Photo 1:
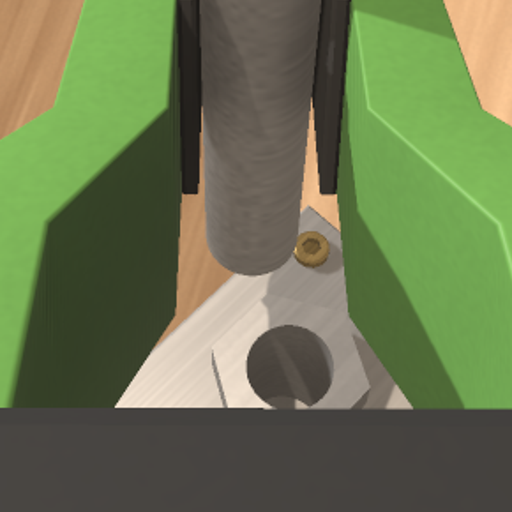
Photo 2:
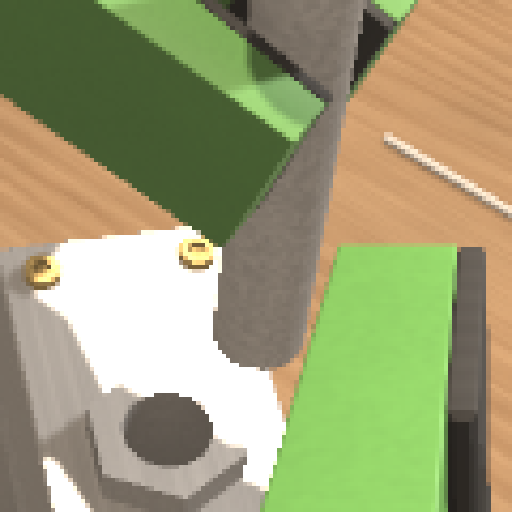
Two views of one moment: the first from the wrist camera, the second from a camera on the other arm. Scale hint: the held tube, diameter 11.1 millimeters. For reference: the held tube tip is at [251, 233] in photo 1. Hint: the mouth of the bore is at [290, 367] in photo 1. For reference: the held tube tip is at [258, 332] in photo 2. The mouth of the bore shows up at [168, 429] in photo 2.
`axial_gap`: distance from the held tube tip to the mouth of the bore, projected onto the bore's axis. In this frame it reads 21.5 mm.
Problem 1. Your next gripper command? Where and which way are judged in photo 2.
Shift the held tube 9.6 mm left and 1.1 mm to the near side. Then push it straight in.
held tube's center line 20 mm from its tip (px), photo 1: [254, 146]
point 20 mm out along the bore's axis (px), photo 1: [297, 301]
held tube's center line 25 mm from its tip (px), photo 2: [278, 199]
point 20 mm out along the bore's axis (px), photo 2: [176, 337]
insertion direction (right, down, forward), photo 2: [-0.20, 0.56, 0.81]
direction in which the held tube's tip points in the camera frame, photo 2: [-0.20, 0.56, 0.81]
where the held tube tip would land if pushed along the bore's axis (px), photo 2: [244, 431]
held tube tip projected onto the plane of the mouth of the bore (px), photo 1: [249, 308]

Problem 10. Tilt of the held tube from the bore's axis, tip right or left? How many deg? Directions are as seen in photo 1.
0°

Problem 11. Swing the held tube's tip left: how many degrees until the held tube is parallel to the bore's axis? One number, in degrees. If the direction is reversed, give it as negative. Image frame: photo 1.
0
